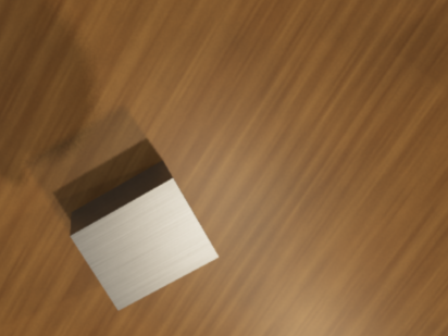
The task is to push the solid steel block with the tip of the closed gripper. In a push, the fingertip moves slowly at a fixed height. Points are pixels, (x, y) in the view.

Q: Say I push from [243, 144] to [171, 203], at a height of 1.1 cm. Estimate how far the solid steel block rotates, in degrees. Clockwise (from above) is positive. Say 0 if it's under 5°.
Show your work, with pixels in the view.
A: In the view, it goes mostly left.
The center of mass is at [141, 233]. Projected to the push's height, it's at [140, 229].
The push's line passes through the center of mass.
Pushing left, through the center of mass, slides it with almost no turn.
Answer: 0
